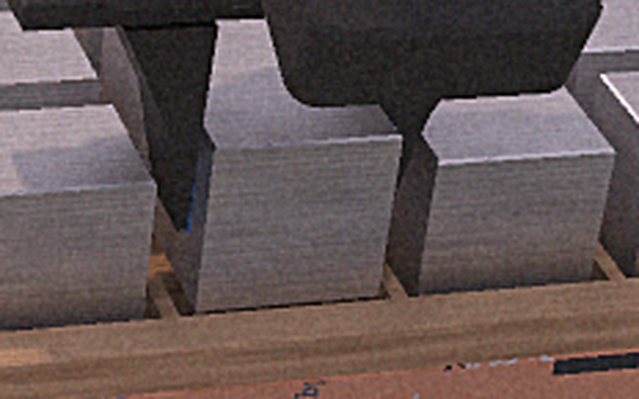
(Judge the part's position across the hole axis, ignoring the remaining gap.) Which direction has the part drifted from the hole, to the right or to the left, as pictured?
It has drifted to the right.
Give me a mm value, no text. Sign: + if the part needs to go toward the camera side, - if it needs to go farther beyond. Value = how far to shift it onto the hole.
-2.7
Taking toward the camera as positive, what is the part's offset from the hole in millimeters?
2.7 mm
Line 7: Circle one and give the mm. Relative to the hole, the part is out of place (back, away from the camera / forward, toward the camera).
Forward, toward the camera, 2.7 mm
